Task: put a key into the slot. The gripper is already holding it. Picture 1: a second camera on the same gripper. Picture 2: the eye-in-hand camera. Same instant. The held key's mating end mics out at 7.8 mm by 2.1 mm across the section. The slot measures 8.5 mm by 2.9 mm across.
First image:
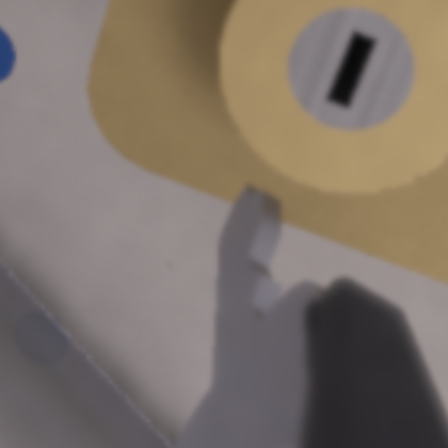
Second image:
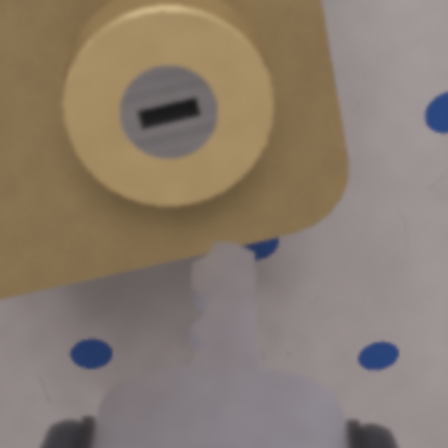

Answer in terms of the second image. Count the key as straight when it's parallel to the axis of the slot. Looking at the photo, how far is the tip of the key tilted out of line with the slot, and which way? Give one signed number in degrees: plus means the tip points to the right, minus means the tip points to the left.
3.2°
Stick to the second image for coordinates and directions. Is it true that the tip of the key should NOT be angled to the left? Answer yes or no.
no
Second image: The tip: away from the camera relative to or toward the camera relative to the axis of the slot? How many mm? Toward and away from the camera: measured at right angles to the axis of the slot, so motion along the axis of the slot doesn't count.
Away, 5.4 mm
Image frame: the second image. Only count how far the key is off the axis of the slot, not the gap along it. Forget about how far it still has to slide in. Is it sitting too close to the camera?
No
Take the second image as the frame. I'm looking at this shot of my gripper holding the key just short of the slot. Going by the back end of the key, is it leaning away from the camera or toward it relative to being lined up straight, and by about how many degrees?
Toward the camera, 6.0°
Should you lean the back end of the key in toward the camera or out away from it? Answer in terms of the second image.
away
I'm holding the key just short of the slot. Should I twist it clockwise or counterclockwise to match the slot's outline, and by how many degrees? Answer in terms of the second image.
Counterclockwise, 13.4 degrees.
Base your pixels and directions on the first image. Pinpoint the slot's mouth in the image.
(351, 70)
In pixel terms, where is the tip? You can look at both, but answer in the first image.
(250, 198)
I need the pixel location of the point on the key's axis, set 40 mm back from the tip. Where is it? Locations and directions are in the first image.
(247, 426)
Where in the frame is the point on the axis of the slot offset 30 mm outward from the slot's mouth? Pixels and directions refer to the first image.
(327, 187)
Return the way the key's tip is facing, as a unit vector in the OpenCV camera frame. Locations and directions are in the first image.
[0.01, -0.57, 0.82]
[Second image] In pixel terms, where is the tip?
(222, 250)
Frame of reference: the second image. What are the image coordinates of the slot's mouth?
(169, 113)
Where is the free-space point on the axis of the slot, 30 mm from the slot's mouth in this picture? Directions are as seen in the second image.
(174, 222)
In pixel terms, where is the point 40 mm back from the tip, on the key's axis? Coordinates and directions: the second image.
(220, 425)
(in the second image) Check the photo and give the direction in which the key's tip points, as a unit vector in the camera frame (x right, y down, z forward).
[0.01, -0.57, 0.82]
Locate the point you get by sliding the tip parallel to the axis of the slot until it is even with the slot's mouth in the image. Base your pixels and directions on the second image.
(211, 145)
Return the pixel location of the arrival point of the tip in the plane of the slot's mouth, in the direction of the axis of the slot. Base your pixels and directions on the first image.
(282, 88)
